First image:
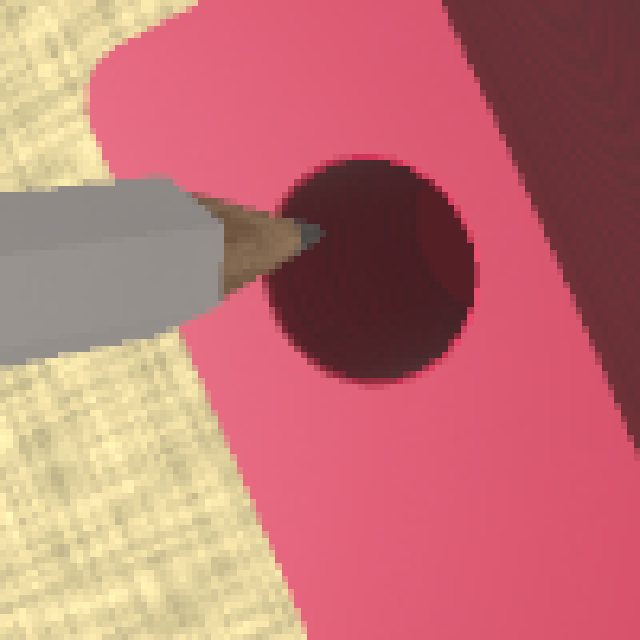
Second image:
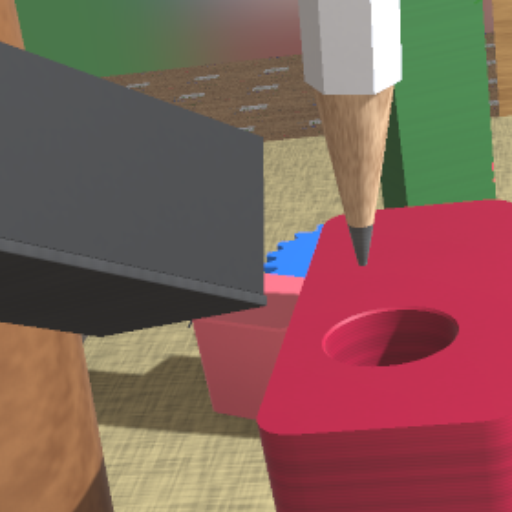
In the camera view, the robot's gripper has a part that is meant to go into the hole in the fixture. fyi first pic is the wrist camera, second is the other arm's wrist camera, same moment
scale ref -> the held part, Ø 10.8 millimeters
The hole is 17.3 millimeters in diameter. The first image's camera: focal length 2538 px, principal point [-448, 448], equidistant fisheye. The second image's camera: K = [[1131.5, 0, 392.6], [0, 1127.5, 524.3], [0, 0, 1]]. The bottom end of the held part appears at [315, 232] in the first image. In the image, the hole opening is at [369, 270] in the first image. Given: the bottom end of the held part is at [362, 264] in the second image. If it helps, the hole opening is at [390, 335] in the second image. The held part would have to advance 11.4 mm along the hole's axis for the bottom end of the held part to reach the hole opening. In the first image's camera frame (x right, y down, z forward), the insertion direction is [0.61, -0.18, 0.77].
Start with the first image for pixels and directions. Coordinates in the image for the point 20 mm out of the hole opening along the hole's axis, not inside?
[273, 304]

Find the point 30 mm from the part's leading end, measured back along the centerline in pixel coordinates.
[96, 266]

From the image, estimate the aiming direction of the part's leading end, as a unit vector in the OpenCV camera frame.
[0.70, -0.14, 0.70]

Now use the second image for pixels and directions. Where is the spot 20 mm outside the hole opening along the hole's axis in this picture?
[370, 183]

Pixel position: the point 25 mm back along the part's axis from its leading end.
[351, 52]

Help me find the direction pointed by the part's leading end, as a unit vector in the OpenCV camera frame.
[0.03, 0.78, 0.63]

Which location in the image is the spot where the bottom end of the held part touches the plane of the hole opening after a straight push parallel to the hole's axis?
[374, 348]

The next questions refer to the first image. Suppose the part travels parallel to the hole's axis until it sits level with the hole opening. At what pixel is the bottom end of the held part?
[368, 217]

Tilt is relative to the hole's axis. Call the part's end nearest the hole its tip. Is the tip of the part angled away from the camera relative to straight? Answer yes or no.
no

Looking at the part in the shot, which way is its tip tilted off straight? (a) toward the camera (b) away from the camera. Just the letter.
a

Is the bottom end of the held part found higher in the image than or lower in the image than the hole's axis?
Higher

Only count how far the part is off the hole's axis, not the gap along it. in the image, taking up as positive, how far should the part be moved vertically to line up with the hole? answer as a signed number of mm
-4.0 mm

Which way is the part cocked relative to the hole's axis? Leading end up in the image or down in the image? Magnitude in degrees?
Down, 4°

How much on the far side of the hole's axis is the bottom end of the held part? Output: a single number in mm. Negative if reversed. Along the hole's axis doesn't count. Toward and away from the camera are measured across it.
-1.3

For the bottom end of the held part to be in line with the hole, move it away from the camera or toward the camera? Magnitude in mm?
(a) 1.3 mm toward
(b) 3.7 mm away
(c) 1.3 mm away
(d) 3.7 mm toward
c

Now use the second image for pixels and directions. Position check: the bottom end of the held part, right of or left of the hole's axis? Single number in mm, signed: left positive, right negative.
+2.2

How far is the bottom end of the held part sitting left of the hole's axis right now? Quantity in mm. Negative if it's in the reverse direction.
+2.2
